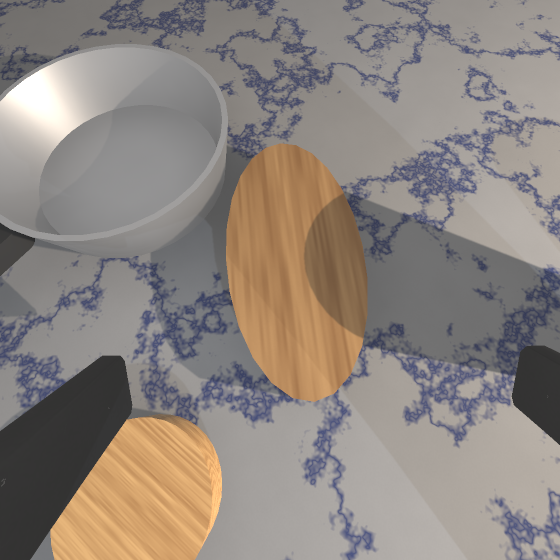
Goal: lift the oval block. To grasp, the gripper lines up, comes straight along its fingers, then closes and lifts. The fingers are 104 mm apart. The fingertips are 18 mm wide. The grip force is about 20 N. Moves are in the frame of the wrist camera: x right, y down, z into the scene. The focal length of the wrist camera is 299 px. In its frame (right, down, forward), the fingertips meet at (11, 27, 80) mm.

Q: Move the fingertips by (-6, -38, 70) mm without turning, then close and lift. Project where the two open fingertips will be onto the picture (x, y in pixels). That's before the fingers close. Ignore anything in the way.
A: (188, 260) and (394, 255)

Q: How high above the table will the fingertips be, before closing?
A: 32 mm

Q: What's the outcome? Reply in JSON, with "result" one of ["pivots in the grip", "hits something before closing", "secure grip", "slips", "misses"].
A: {"result": "misses"}

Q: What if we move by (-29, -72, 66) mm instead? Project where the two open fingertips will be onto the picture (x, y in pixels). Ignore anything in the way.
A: (137, 190) and (349, 184)

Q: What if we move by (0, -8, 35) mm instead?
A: (174, 330) and (443, 324)

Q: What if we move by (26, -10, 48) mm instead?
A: (245, 322) and (487, 316)

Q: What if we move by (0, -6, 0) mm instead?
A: (128, 362) and (515, 353)

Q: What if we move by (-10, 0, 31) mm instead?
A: (144, 354) and (424, 348)

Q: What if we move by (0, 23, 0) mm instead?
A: (128, 470) and (515, 462)
